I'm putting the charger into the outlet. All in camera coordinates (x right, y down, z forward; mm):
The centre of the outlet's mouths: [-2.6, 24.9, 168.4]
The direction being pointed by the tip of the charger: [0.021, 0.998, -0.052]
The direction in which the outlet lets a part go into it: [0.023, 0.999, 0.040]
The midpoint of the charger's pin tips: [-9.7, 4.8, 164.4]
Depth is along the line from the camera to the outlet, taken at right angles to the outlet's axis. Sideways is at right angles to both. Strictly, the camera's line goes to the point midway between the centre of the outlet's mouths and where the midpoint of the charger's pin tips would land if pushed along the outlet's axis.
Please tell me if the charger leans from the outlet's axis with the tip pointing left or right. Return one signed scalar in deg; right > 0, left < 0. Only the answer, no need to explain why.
0
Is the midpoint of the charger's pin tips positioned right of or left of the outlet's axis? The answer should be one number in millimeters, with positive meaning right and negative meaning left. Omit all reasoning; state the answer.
-6.8
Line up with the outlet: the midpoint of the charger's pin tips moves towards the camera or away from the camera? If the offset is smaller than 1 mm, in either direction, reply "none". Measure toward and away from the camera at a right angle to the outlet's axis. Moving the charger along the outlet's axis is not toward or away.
away
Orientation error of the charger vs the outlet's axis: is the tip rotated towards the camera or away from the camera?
towards
